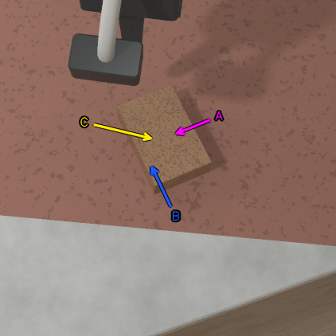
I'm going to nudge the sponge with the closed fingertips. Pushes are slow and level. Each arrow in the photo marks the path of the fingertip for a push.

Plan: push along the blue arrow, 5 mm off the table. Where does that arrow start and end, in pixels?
From (170, 205) to (151, 167)

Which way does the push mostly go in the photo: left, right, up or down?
up

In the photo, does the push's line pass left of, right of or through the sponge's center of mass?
Left of it

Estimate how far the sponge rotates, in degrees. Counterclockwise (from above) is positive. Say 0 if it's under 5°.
-18
